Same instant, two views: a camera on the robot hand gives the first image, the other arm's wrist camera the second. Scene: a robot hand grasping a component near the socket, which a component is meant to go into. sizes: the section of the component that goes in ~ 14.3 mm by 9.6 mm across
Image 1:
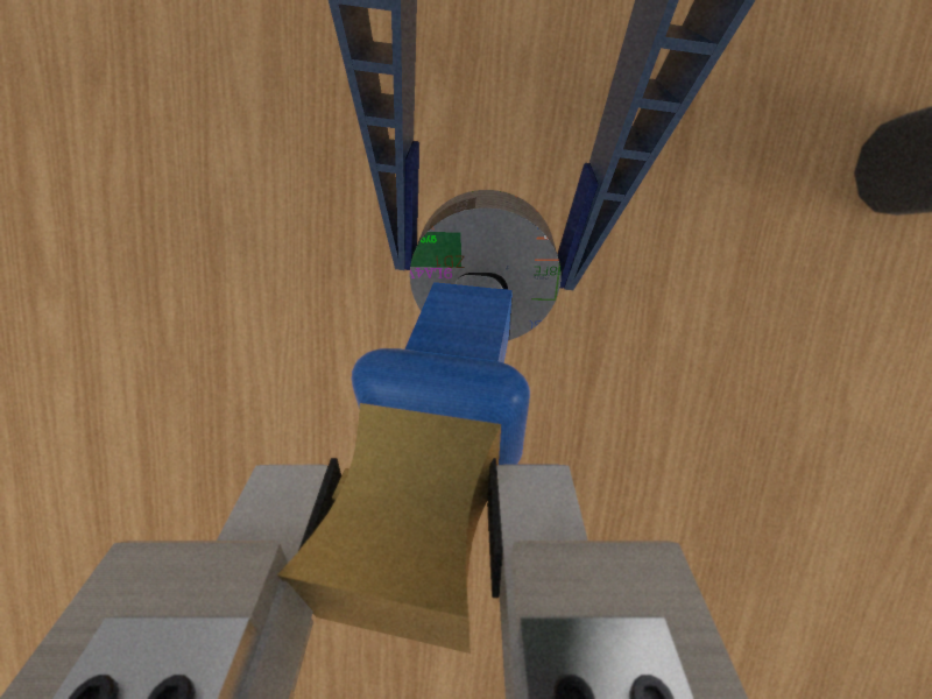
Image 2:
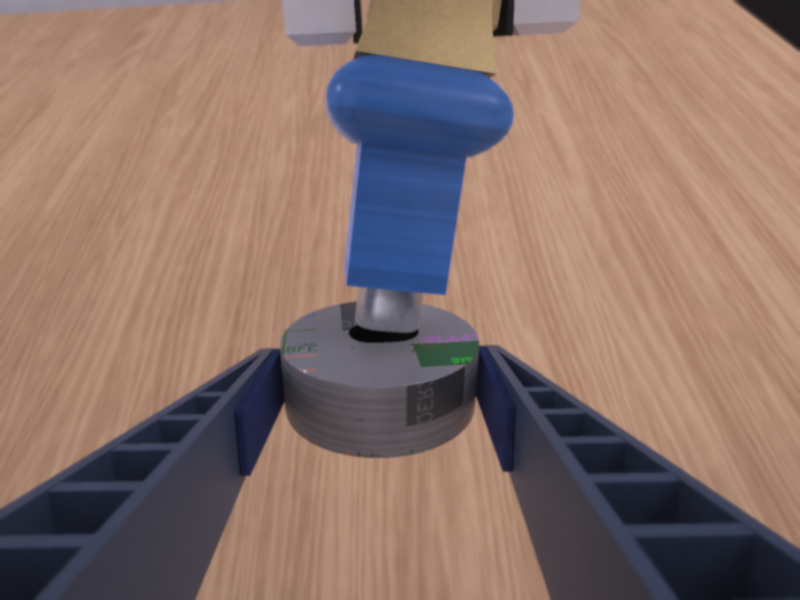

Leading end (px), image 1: (478, 289)
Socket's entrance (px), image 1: (480, 289)
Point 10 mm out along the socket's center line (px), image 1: (479, 307)
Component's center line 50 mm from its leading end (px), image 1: (436, 432)
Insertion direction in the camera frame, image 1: [0.06, -0.60, 0.80]
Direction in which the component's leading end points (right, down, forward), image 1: [0.19, -0.68, 0.71]
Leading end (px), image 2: (386, 325)
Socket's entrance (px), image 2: (383, 331)
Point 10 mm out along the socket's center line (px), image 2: (383, 290)
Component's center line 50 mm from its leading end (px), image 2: (417, 86)
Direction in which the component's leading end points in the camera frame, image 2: [-0.13, 0.96, 0.23]
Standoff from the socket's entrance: 2.3 mm
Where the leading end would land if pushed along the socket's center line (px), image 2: (386, 334)
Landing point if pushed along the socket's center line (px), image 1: (479, 285)
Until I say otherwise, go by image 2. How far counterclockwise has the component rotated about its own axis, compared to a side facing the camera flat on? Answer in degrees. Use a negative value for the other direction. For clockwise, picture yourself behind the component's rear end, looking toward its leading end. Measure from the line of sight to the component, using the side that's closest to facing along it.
8
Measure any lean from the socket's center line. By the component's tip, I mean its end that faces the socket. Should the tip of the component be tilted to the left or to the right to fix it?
The tip should be tilted to the right.
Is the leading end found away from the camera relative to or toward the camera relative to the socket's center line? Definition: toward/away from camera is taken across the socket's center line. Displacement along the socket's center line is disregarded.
Toward
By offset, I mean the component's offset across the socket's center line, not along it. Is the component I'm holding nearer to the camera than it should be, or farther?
It's nearer than it should be.
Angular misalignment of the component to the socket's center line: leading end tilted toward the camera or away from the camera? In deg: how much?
Toward, 8°
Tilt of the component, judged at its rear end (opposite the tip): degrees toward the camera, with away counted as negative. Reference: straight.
-8°
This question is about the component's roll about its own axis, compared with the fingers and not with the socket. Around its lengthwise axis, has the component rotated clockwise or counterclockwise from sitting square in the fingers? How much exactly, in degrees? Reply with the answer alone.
Counterclockwise, 1°
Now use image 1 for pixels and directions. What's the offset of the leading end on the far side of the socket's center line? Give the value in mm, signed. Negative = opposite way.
-1.4
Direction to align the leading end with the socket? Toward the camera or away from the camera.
Away
